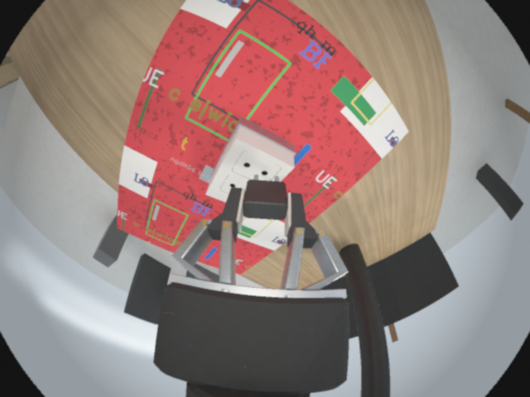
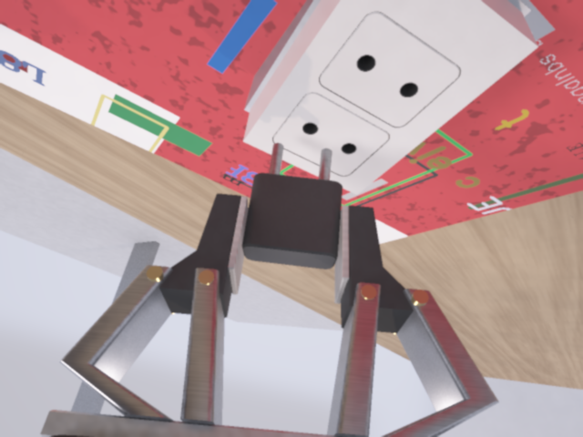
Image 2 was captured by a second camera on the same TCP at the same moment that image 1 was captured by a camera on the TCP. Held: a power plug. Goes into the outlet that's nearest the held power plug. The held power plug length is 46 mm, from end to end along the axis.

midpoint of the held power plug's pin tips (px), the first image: (266,176)
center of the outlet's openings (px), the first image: (255,169)
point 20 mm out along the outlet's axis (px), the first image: (253,184)
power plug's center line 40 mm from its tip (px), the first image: (265,206)
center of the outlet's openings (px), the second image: (329,138)
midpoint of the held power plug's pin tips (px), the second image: (302,147)
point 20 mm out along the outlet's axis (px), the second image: (328,175)
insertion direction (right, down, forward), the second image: [0.08, -0.81, 0.58]
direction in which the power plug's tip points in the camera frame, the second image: [0.11, -0.91, 0.40]
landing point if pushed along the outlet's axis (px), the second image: (303,134)
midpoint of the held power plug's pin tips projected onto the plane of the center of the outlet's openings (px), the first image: (267,170)
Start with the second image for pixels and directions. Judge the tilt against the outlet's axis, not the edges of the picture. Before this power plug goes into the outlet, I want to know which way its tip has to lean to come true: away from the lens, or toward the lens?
Away from the lens
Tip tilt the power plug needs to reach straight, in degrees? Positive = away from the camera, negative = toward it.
+12°
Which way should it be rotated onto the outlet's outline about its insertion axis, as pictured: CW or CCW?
CW
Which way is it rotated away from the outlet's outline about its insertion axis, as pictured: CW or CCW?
CCW
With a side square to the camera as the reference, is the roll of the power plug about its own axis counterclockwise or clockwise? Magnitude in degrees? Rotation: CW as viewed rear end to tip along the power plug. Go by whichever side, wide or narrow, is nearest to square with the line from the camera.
counterclockwise, 1 degree
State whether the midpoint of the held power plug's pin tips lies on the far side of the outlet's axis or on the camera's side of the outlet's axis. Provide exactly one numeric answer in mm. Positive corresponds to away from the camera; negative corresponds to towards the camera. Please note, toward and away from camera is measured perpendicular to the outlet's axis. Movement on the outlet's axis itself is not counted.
-1.7
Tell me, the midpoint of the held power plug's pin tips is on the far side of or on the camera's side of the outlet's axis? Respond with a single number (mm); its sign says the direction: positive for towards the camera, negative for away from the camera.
1.7
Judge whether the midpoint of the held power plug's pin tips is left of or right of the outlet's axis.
left
